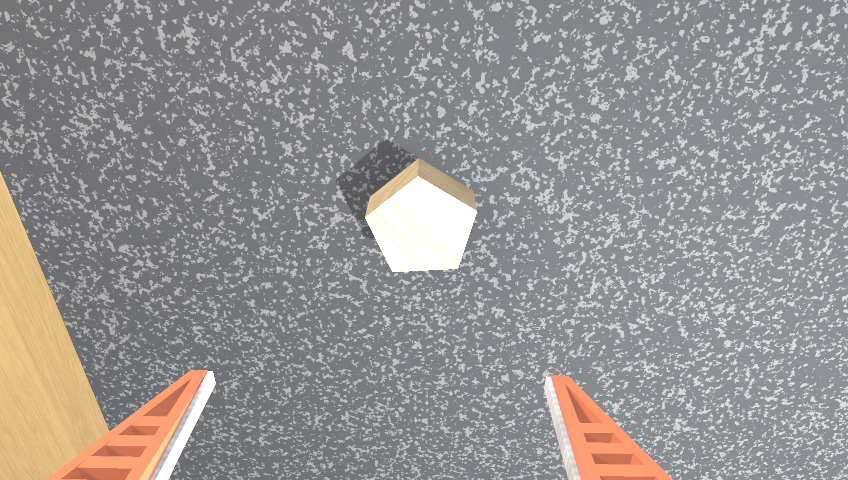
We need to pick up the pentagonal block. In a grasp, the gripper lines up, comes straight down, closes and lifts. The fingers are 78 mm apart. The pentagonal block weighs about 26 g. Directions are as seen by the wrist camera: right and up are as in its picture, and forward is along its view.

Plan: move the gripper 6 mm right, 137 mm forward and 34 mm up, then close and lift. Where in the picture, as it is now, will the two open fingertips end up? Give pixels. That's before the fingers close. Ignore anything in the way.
[338, 237] and [493, 239]

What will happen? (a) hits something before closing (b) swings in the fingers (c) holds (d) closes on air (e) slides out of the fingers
c
